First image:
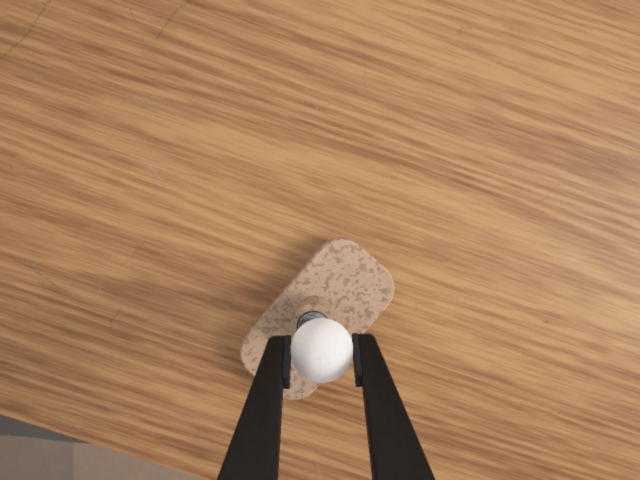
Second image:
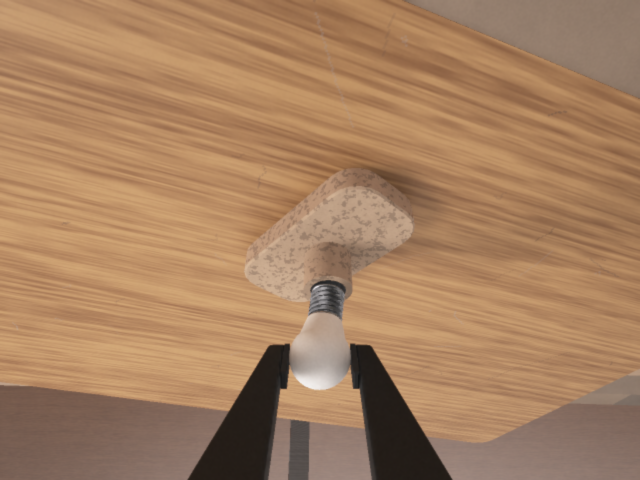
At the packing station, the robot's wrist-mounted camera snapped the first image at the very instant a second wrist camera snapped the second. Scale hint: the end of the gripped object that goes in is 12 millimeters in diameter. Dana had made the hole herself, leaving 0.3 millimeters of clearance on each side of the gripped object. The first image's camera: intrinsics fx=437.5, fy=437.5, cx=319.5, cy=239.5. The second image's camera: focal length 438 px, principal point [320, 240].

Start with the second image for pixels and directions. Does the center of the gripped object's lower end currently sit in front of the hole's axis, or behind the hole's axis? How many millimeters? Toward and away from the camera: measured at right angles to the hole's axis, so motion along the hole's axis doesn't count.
behind, 0.3 mm
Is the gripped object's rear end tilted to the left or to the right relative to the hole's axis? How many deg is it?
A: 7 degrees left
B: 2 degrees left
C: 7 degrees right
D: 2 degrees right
A
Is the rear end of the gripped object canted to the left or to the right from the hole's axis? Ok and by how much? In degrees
left, 7 degrees
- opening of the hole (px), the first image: [313, 327]
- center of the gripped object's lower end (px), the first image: [313, 327]
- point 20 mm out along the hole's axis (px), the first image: [312, 344]
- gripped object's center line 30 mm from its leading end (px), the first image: [324, 356]
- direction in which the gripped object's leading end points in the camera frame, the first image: [-0.12, -0.09, 0.99]
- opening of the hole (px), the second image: [328, 290]
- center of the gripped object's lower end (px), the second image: [328, 293]
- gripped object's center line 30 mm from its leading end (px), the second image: [317, 373]
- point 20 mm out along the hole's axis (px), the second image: [328, 342]
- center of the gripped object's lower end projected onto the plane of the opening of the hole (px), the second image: [328, 291]
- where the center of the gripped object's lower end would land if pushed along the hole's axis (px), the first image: [313, 326]
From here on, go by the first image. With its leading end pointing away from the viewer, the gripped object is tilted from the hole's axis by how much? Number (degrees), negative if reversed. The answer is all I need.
0
